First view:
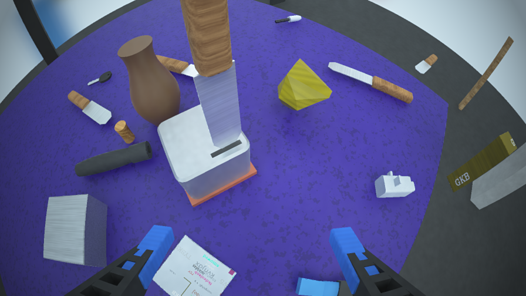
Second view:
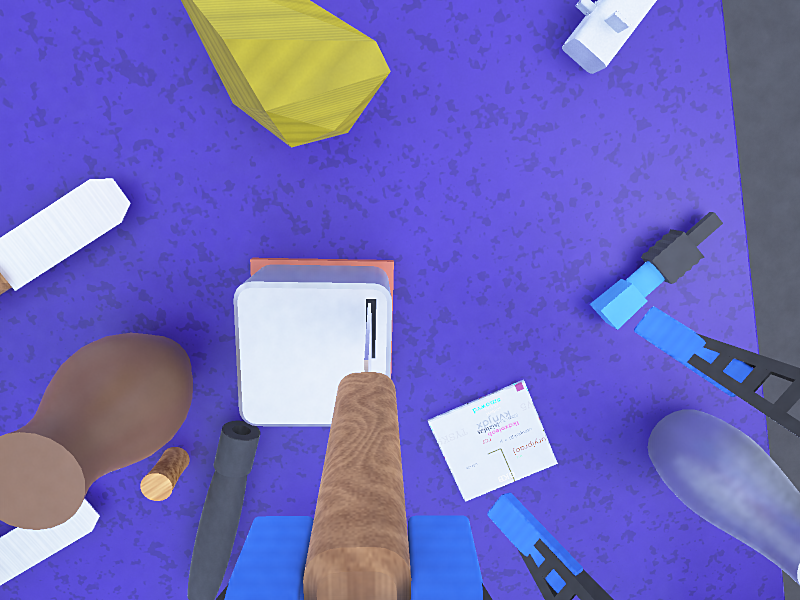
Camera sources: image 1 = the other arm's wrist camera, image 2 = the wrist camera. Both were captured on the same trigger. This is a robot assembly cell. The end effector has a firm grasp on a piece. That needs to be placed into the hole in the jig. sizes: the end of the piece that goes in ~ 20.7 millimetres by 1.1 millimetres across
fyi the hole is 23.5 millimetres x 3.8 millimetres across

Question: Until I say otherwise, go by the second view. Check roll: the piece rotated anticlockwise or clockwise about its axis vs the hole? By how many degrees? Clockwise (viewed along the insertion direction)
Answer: anticlockwise, 1°
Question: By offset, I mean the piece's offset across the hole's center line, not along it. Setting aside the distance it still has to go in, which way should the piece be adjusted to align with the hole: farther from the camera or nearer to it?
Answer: Farther
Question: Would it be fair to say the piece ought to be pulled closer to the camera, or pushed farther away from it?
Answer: pushed
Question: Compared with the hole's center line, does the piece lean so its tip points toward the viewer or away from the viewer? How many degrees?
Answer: toward, 1°
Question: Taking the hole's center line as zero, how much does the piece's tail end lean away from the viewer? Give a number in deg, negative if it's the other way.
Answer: 1
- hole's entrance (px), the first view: (226, 148)
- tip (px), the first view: (229, 144)
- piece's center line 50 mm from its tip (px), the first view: (218, 90)
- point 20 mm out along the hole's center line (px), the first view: (222, 131)
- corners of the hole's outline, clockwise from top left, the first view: (210, 153), (239, 139), (242, 143), (212, 158)
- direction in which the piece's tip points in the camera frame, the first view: [-0.02, 0.52, 0.85]
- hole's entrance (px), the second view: (370, 329)
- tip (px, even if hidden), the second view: (370, 324)
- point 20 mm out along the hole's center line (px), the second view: (370, 346)
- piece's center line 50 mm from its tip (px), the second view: (367, 376)
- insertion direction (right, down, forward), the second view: [-0.05, -0.23, 0.97]
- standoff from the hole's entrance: 3 mm
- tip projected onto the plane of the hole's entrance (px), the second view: (370, 322)
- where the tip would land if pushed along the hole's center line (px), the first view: (229, 146)
